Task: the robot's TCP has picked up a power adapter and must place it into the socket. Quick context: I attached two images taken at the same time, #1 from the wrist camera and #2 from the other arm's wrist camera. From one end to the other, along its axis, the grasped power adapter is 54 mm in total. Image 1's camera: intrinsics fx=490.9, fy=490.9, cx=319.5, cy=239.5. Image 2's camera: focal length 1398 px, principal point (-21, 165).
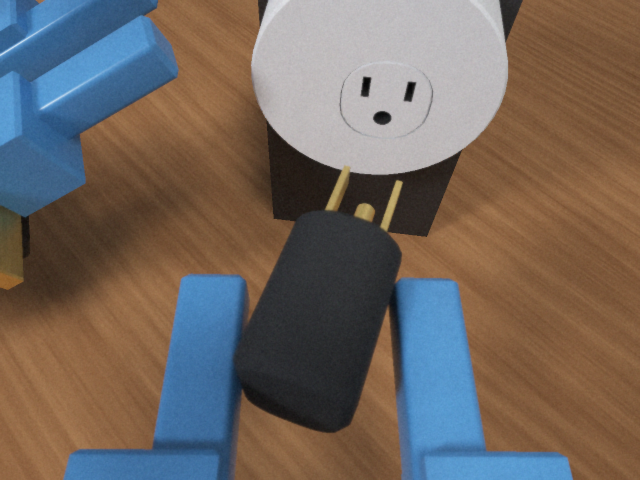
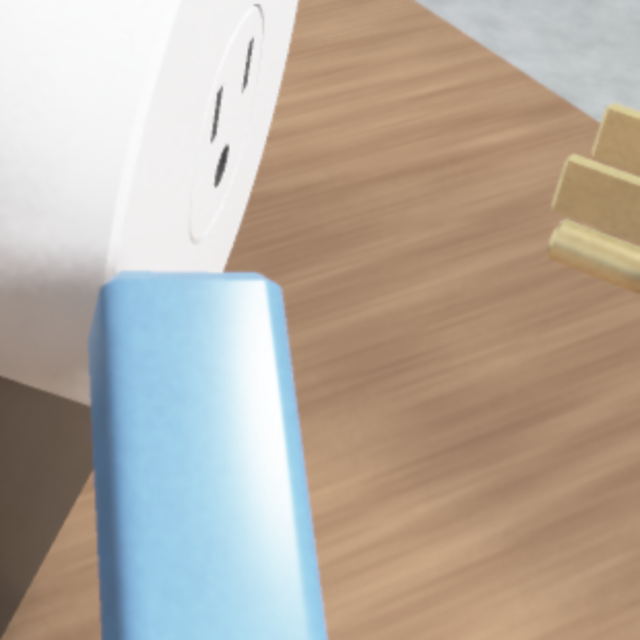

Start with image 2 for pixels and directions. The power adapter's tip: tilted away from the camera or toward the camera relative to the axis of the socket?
away

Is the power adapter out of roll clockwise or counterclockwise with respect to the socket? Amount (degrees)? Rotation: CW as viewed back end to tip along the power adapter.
0°

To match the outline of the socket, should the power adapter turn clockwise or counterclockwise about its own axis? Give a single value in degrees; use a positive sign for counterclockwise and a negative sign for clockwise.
0

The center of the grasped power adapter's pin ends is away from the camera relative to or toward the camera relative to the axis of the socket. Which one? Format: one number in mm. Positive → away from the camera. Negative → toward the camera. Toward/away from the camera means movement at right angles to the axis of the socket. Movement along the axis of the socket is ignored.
-5

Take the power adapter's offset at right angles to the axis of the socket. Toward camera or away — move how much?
5 mm away from the camera.

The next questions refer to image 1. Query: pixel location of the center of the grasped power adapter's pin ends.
(369, 194)

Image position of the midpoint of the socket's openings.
(385, 103)

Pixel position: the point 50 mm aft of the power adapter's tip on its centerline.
(297, 383)

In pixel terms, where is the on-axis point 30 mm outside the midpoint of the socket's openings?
(380, 180)

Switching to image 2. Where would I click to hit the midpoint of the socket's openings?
(227, 125)

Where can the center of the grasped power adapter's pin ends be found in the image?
(567, 193)

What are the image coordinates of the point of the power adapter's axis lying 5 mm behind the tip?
(614, 211)

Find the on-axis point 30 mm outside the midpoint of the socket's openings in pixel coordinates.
(484, 191)

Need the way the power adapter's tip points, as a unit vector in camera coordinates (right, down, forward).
[-0.79, -0.36, 0.50]

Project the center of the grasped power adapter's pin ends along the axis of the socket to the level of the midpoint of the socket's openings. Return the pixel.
(224, 107)

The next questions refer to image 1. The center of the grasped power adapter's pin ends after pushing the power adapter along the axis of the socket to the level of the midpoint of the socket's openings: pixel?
(377, 91)

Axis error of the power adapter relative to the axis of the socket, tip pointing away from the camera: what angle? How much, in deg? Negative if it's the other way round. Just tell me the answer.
+1

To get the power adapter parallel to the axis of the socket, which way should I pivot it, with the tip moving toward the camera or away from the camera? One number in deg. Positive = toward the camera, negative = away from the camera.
+1
